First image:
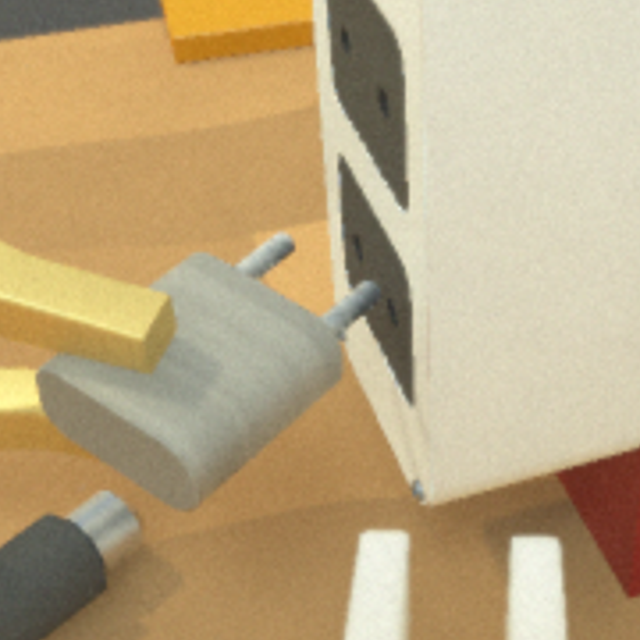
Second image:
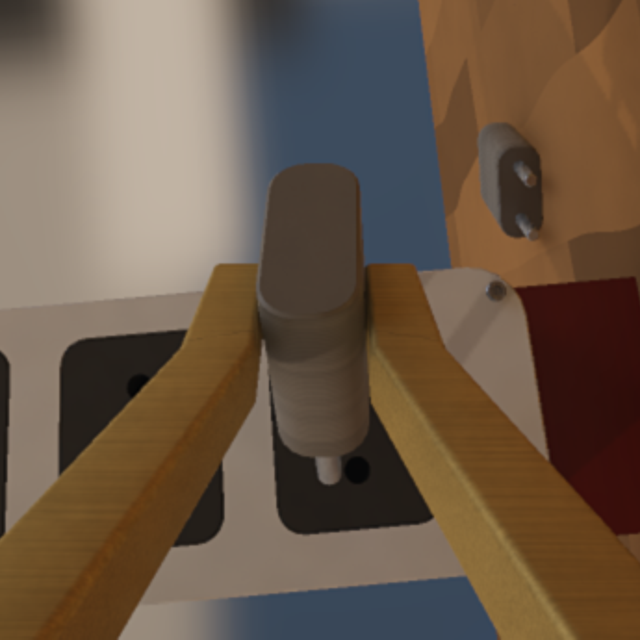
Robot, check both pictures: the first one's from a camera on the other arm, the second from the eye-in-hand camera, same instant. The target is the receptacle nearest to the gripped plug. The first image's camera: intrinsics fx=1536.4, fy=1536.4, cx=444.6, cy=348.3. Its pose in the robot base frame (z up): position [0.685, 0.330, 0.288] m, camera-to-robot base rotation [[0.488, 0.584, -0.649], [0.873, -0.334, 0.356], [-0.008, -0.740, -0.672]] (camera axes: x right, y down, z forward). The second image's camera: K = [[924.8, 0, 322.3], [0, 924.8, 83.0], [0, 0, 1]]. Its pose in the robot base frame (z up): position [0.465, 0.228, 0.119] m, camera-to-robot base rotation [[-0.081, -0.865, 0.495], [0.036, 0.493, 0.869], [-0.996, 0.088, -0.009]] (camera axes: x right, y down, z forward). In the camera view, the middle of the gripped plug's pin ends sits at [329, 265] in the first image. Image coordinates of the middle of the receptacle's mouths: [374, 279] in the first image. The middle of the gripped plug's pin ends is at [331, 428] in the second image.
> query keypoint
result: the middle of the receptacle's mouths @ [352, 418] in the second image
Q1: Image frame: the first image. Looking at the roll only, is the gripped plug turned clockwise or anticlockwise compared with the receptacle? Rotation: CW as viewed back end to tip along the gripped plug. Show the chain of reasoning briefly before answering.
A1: Across its tip, its midline runs from [278, 236] to [382, 294]
Matched to the receptacle, that would run from [278, 240] to [382, 290]
So it's rolled about 5° clockwise
Final answer: Clockwise

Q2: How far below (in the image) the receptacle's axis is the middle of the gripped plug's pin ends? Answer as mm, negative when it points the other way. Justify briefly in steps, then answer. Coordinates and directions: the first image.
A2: Tip at [329, 265], receptacle at [374, 279]
Gap along the axis ≈ 7.5 mm
Pushed straight in, it lands at [371, 255]
Its miss has a component of 24.5 px toward the top of the picture
Scale that way ≈ 5.77 px/mm
Offset = 24.5 / 5.77 = 4.2 mm
Final answer: -4.2

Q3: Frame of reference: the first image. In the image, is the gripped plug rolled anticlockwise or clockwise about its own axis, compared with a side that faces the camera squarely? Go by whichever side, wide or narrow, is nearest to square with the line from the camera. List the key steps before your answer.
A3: Across its tip, its midline runs from [278, 236] to [382, 294]
Square to the camera, that would run from [286, 212] to [372, 317]
So it's rolled about 35° anticlockwise
Final answer: Anticlockwise

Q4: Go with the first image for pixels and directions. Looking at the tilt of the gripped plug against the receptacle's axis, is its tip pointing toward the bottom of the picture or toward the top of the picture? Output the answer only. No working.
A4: Up

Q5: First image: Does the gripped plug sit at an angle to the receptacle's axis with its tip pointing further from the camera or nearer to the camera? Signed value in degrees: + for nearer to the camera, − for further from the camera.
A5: -27

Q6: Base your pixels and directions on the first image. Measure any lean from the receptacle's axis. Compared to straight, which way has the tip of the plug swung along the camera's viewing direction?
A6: Away from the camera

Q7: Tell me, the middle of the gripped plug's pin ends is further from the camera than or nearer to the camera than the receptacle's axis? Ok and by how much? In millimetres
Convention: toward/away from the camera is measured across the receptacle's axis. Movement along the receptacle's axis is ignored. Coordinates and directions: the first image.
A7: 1.6 mm nearer

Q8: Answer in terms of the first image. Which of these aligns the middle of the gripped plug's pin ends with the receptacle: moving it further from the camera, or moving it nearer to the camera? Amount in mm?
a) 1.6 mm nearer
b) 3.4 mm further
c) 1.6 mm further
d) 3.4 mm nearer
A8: c
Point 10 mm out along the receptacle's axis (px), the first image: [319, 292]
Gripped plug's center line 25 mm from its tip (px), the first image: [231, 344]
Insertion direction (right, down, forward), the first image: [0.94, -0.24, 0.25]
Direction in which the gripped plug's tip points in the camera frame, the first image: [0.59, -0.55, 0.60]
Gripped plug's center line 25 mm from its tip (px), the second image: [322, 342]
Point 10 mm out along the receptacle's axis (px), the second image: [353, 417]
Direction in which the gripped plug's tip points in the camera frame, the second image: [0.07, 0.81, 0.58]
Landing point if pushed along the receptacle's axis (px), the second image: [331, 428]
